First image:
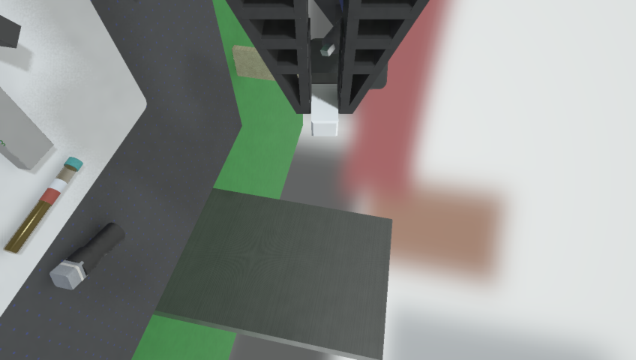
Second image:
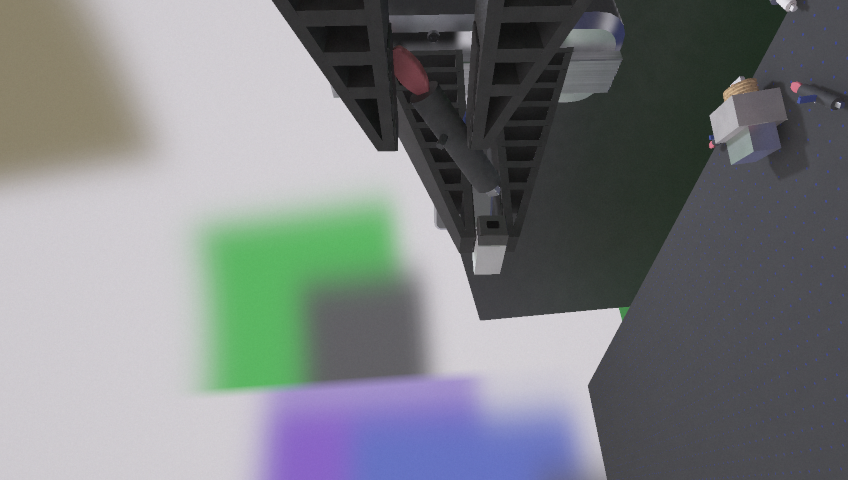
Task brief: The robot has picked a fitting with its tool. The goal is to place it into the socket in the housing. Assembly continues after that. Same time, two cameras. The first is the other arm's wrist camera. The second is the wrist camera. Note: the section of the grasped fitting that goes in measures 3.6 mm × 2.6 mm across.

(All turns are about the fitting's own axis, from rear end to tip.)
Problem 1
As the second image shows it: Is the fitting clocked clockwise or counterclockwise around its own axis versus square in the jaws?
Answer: clockwise

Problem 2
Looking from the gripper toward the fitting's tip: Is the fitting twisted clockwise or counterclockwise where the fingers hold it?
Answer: clockwise

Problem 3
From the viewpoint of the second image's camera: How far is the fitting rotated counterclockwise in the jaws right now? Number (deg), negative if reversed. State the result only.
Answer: -23

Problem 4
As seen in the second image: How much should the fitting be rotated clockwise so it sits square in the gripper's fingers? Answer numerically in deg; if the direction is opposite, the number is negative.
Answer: -23
